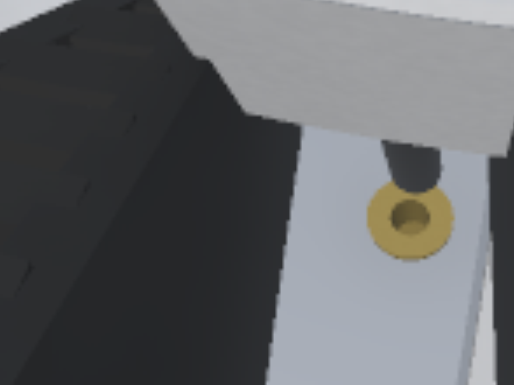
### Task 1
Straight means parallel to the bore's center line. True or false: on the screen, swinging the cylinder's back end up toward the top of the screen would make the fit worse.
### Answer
True

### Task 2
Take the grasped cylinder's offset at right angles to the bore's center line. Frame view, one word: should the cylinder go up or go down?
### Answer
up

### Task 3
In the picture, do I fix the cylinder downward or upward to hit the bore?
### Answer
Fix it upward in the picture.

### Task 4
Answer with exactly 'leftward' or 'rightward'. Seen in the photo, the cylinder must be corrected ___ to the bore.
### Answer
leftward
